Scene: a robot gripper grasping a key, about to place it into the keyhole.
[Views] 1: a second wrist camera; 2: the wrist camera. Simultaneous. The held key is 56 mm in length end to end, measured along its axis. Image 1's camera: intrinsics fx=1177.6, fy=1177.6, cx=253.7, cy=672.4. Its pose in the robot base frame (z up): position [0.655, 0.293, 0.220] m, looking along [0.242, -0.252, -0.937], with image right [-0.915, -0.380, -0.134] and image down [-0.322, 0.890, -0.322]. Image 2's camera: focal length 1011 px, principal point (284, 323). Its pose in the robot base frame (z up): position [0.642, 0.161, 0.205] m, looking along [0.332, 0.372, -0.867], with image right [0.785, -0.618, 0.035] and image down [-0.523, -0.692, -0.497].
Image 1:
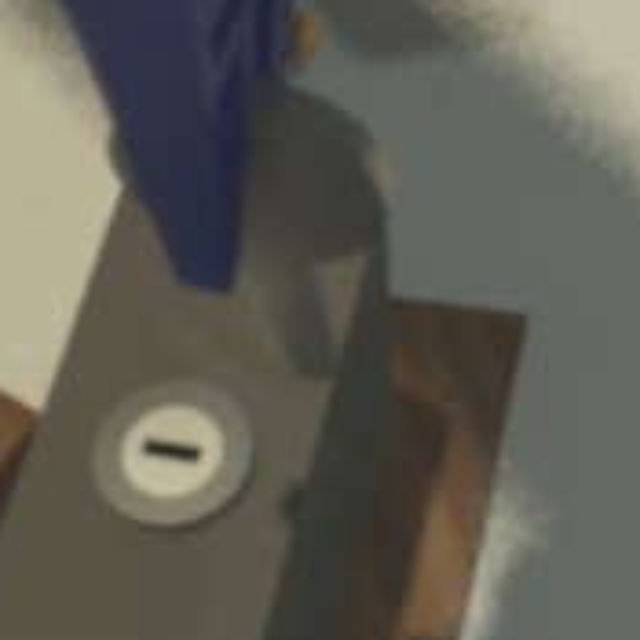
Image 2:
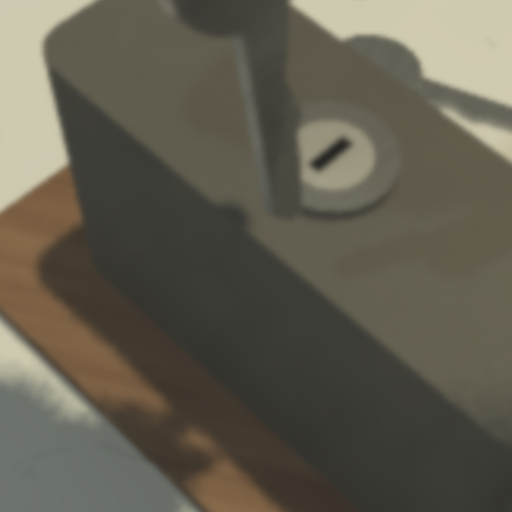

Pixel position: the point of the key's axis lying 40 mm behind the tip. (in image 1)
(258, 200)
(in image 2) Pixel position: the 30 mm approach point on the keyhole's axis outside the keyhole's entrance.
(348, 2)
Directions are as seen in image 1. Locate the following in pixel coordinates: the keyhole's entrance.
(171, 451)
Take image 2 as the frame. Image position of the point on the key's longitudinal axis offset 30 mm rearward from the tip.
(262, 27)
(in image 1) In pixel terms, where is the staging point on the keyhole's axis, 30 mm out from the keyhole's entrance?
(116, 312)
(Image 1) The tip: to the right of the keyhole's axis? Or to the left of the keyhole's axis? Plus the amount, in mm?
Right, 19.8 mm
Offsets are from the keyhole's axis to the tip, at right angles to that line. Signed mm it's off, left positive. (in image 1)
-19.8 mm
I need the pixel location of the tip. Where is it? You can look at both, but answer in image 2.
(291, 213)
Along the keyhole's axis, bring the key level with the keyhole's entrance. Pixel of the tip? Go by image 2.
(288, 256)
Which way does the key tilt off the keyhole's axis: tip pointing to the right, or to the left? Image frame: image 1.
Right
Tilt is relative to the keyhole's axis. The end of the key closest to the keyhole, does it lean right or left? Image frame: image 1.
It leans right.
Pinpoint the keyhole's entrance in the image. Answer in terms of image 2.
(330, 154)
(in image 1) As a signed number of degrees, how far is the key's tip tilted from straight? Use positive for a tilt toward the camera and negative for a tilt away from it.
-10°
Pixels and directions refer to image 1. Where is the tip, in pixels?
(311, 372)
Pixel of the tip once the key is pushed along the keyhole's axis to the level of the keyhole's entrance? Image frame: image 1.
(318, 417)
